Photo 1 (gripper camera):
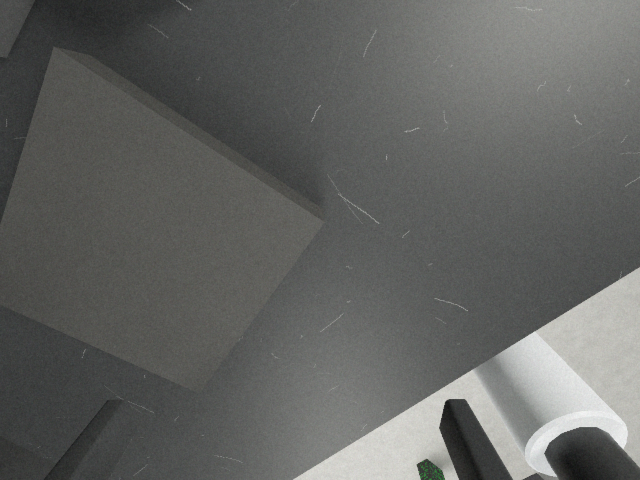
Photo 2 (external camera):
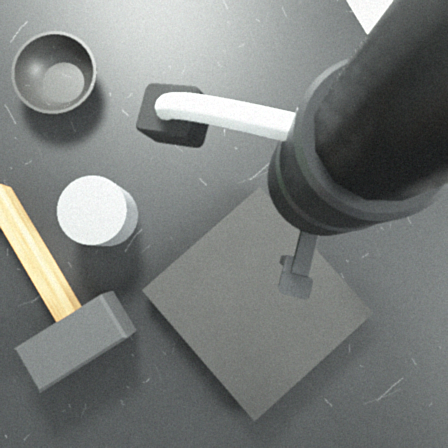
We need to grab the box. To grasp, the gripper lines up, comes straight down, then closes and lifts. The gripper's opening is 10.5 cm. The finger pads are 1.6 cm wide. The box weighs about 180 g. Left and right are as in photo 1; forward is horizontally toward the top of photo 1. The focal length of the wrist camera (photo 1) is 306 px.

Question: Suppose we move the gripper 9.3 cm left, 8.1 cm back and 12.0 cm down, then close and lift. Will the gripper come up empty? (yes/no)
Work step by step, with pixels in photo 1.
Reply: Open fingertips: (124, 349) and (255, 349)
Their height above the table: 0.8 cm
Way in: clear.
The fingers overlap it by 1.8 cm from their tips.
They meet a corner or a slope.
That's too steep for friction to hold.
Answer: yes

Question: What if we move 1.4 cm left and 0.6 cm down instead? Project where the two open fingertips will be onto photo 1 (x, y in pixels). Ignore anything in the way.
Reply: (103, 400) and (396, 400)

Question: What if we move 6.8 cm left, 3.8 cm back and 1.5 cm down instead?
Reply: (16, 446) and (260, 446)

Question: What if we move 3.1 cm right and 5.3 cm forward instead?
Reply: (199, 278) and (583, 278)

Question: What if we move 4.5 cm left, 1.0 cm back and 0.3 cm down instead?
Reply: (18, 428) and (310, 427)

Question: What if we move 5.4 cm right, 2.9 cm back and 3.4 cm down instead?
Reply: (299, 392) and (517, 392)

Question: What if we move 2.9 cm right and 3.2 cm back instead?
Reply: (230, 474) and (504, 474)
